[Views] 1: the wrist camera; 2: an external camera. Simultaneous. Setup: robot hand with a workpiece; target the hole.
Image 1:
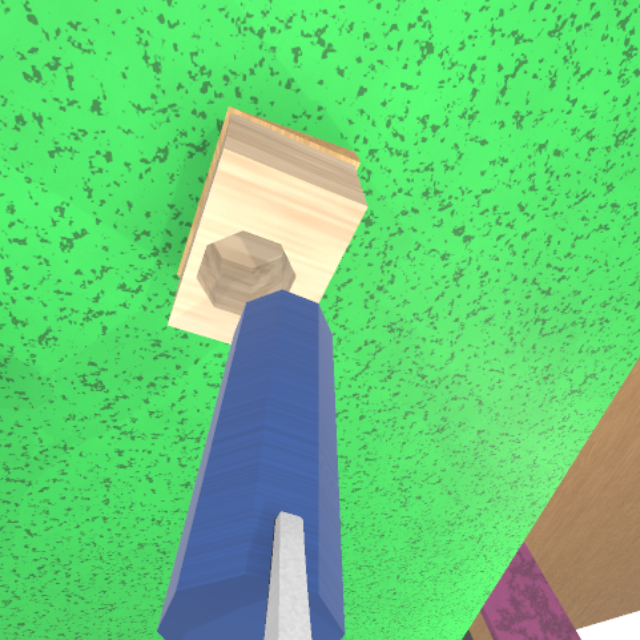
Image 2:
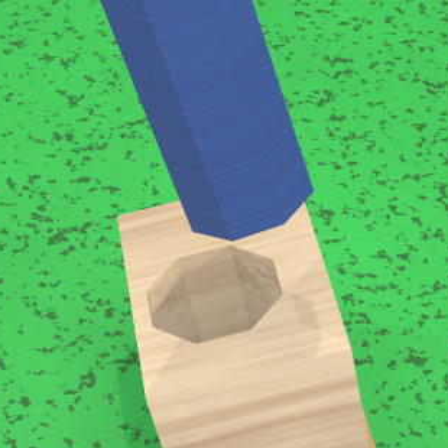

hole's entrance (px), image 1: (246, 277)
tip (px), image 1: (283, 334)
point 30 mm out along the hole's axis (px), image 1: (243, 314)
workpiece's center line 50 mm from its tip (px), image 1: (275, 409)
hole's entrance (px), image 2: (213, 292)
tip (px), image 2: (249, 197)
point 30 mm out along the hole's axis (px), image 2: (193, 220)
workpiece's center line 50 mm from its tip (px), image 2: (198, 56)
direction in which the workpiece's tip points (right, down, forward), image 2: [0.31, 0.72, 0.62]
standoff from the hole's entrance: 34 mm
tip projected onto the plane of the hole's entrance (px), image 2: (268, 280)
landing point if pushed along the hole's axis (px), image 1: (282, 290)
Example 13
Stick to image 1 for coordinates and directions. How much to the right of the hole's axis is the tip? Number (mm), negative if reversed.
17
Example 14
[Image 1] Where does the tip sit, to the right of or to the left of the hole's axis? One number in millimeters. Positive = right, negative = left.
17
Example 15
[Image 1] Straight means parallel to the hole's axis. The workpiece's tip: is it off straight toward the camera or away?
Away, by 5°.
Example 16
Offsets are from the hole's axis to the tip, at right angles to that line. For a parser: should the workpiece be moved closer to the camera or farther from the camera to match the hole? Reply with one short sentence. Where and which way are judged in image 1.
It should be moved closer to the camera.
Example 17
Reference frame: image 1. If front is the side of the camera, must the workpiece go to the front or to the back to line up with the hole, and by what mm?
To the front, 6 mm.
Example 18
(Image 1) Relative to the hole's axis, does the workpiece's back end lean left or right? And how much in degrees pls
left, 4°
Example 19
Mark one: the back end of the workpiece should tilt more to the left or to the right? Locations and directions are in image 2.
right
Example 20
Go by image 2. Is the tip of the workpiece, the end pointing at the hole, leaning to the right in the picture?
Yes
